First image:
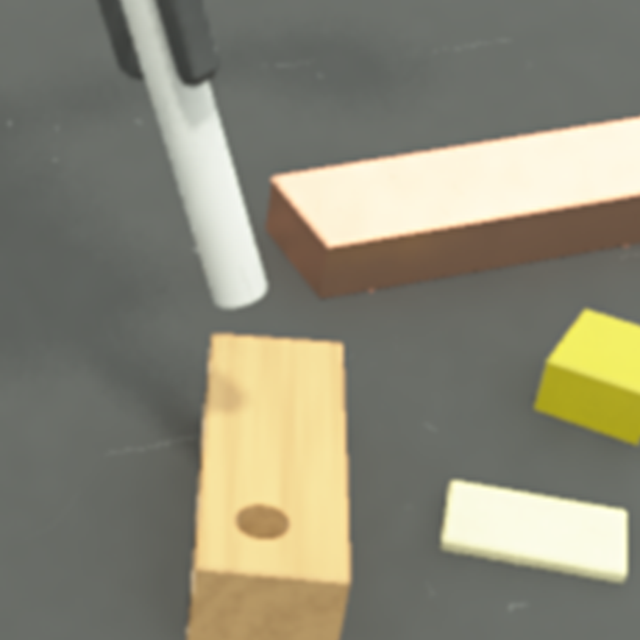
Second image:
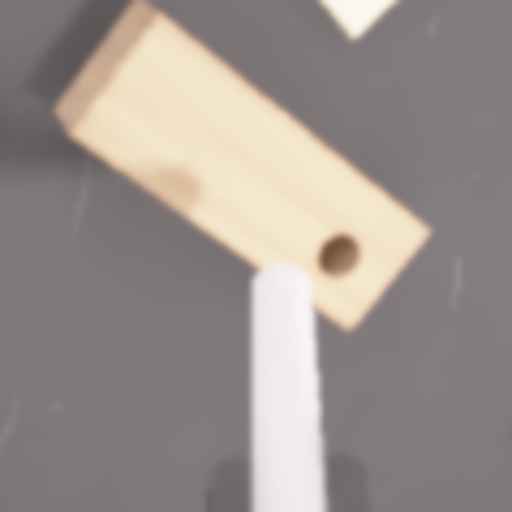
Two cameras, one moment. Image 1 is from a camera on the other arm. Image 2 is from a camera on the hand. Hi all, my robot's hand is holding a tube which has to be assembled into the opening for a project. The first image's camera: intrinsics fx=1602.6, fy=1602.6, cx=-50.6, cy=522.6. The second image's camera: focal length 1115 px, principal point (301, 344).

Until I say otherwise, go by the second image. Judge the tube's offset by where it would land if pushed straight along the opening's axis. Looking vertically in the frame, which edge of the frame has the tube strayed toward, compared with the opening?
The top edge
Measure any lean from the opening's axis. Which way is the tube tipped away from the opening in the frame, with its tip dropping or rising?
rising
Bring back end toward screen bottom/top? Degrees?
Toward screen top, 12°
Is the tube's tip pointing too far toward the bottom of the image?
No
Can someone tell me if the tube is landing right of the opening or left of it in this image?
It's landing left of it.
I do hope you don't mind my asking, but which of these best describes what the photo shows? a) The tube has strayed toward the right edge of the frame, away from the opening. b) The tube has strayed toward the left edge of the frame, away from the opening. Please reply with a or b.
b
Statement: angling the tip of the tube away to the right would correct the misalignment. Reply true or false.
false
